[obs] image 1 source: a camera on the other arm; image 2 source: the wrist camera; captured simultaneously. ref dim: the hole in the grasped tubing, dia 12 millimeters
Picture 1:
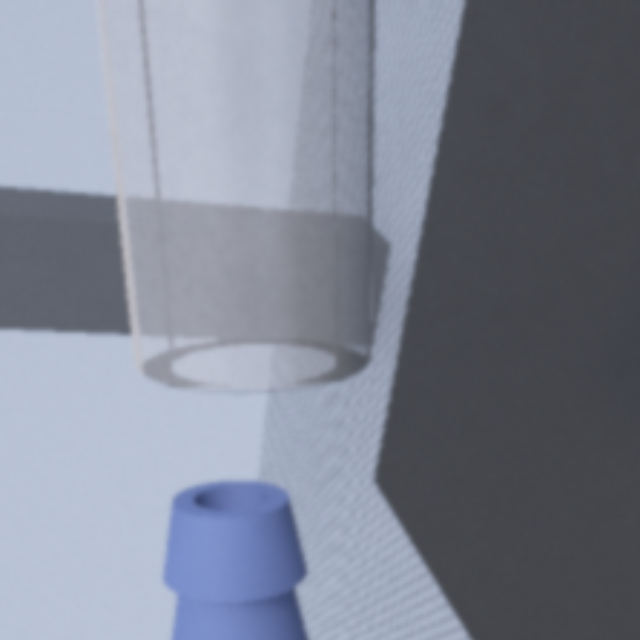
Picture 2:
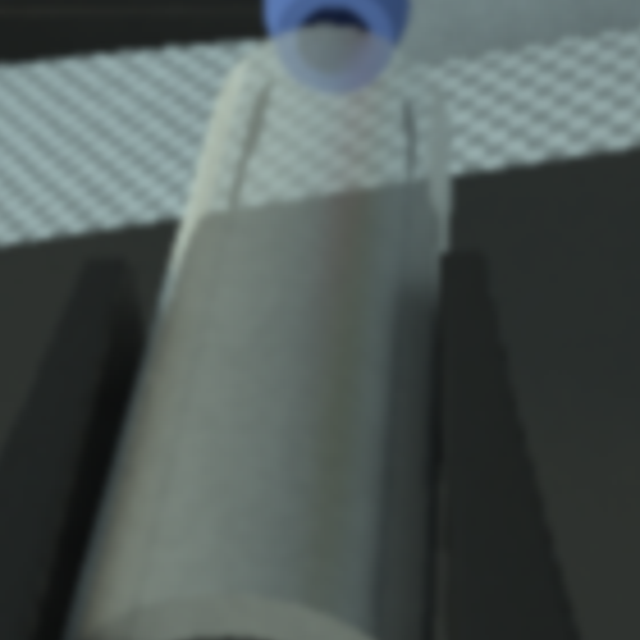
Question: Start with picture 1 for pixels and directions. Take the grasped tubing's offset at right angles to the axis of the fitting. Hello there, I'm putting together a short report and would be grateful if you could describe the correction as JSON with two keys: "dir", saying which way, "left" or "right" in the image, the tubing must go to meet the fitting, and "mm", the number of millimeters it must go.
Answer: {"dir": "left", "mm": 2}
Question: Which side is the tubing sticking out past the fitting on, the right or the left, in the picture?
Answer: right
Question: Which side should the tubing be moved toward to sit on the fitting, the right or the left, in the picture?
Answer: left
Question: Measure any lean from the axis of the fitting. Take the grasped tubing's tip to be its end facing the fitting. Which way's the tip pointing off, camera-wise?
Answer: Away from the camera.
